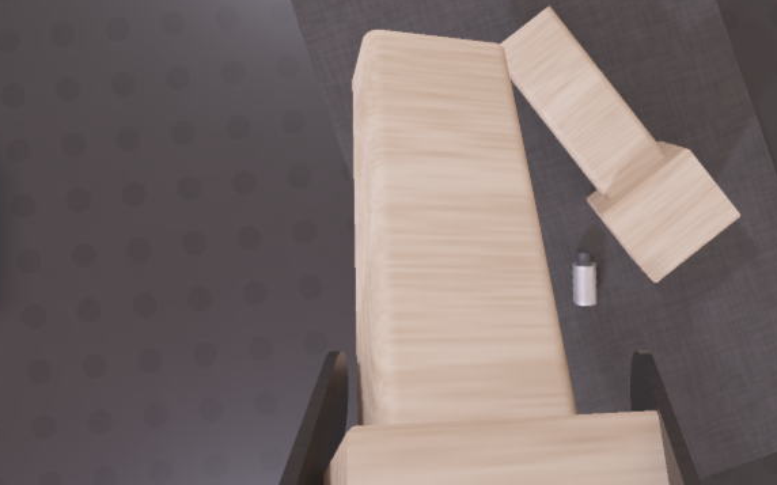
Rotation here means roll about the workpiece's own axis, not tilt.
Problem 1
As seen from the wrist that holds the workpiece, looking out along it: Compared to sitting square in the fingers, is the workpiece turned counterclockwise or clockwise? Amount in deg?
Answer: clockwise, 17.6 degrees

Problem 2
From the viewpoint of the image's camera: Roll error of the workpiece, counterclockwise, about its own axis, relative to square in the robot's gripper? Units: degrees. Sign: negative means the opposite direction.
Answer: -17.6

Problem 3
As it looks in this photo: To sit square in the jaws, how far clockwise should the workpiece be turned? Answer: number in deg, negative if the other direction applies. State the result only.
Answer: -17.6

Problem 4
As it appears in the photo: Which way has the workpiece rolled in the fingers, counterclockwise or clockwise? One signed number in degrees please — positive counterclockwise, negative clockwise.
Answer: -17.6
